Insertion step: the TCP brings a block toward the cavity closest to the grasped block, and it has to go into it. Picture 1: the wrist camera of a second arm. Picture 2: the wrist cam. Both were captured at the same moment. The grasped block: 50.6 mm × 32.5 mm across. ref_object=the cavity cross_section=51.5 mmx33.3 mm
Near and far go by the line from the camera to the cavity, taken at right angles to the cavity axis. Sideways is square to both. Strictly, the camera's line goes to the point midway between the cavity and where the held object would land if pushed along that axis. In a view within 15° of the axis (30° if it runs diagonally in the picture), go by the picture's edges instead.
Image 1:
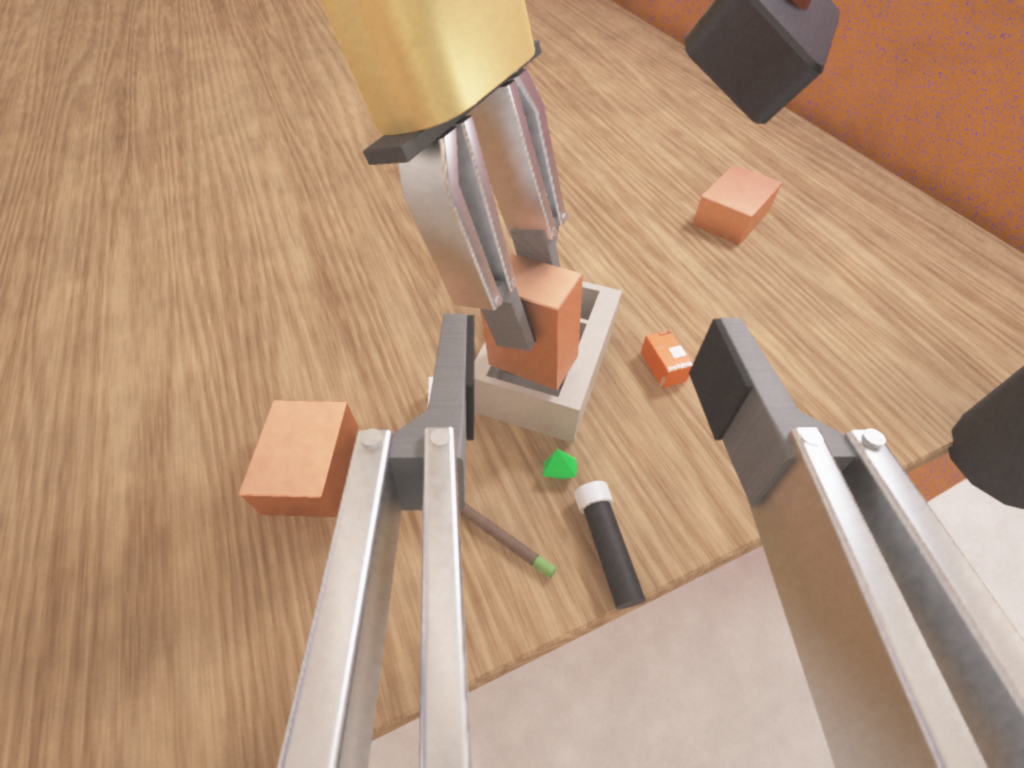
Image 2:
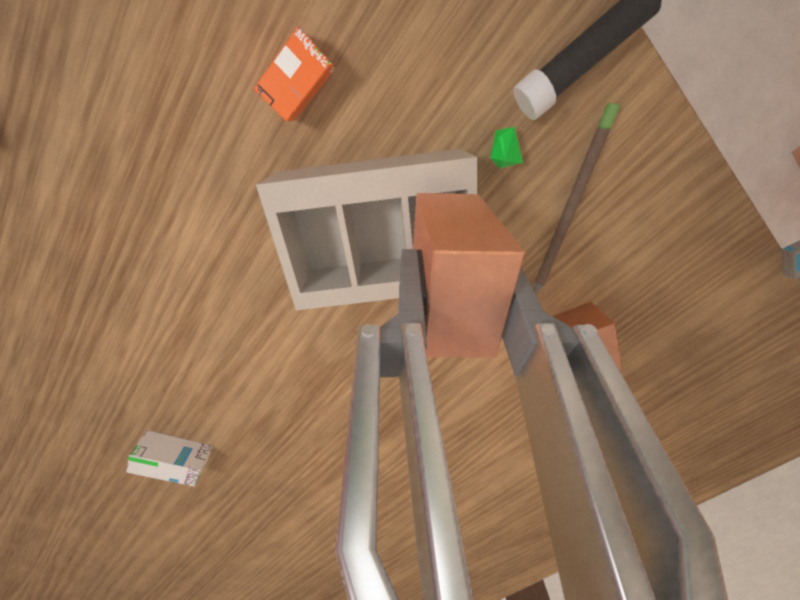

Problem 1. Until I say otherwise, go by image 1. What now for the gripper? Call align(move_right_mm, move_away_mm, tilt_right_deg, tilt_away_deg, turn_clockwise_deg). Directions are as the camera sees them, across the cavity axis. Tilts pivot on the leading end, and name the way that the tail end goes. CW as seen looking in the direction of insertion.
align(-2.3, 0.8, 3, -2, -8)
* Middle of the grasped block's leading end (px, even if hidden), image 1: (533, 361)
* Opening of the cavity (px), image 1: (529, 368)
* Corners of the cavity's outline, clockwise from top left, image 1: (503, 341), (572, 360), (558, 397), (485, 375)
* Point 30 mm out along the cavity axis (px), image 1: (530, 338)
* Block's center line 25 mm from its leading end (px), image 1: (532, 335)
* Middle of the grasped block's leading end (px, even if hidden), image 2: (442, 238)
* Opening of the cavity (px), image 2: (439, 237)
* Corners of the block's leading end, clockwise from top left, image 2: (417, 193), (476, 195), (462, 276), (412, 275)
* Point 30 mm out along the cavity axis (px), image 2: (448, 257)
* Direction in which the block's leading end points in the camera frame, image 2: [-0.04, -0.56, 0.83]
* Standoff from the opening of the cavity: 8.5 mm
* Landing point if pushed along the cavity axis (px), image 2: (439, 233)
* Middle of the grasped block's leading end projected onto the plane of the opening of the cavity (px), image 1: (533, 369)
